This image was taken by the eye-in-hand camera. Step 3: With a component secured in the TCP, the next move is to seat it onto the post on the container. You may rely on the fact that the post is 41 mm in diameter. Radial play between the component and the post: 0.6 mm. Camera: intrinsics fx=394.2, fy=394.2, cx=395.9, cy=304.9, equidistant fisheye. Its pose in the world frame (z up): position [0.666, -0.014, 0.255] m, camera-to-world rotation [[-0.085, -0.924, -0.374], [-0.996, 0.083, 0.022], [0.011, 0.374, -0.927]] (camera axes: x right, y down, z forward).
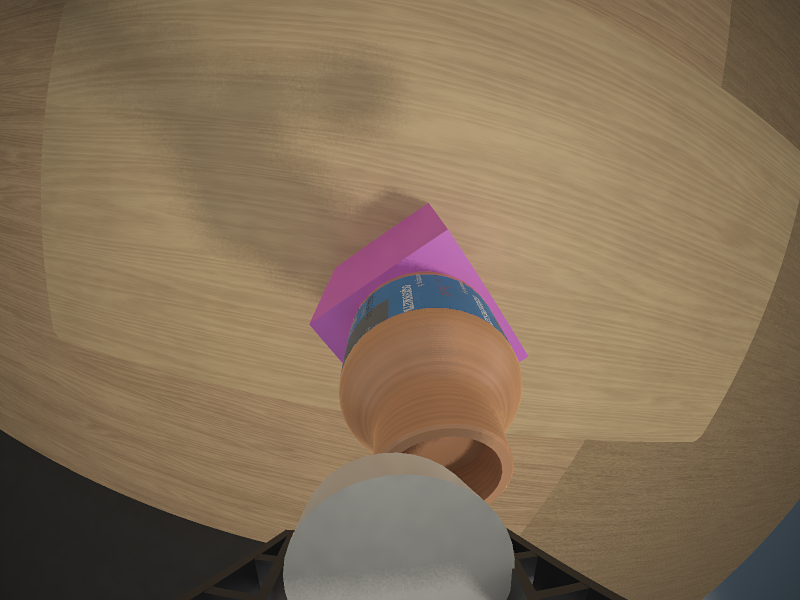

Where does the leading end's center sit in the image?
(392, 538)
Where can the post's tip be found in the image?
(444, 480)
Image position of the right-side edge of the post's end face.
(511, 471)
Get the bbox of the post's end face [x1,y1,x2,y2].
[374, 428, 511, 520]
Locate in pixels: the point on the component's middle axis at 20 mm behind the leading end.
(399, 573)
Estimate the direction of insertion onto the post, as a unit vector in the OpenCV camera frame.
[-0.01, -0.37, 0.93]
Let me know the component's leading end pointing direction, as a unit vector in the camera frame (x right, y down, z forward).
[-0.09, 0.20, 0.98]
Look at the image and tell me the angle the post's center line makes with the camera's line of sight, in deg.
48 degrees
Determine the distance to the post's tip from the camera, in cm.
11.6 cm
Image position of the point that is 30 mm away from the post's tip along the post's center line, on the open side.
(456, 569)
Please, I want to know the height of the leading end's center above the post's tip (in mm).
20 mm
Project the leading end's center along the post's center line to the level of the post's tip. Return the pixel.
(391, 482)
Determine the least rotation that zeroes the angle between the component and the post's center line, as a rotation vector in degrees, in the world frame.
[-8, -33, 0]
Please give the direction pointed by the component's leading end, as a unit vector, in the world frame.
[-0.54, 0.13, -0.83]
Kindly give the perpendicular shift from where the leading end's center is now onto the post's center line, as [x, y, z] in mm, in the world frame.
[-0.9, -14.8, 0.0]
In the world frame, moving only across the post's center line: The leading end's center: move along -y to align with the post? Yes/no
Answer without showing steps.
Yes
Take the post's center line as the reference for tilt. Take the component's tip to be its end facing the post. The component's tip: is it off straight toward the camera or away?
Away, by 33°.
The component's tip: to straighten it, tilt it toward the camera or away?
Toward, by 33°.
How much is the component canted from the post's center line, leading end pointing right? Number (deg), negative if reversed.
-7
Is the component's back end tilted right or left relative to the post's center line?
Right
